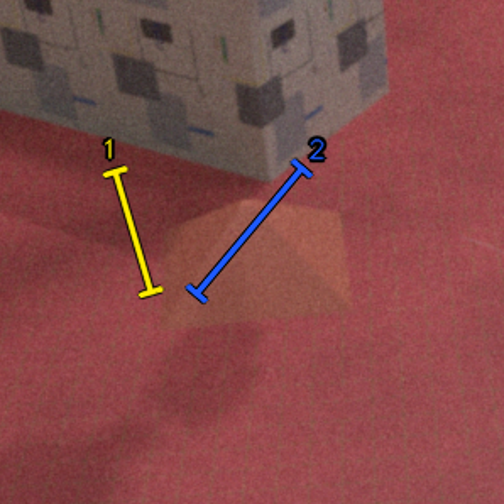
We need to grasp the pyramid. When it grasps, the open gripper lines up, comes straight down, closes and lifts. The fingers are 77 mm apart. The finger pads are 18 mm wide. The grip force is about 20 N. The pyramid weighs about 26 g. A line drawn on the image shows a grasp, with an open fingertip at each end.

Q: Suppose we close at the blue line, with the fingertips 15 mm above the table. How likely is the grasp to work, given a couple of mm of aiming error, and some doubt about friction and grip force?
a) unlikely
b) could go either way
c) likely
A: a
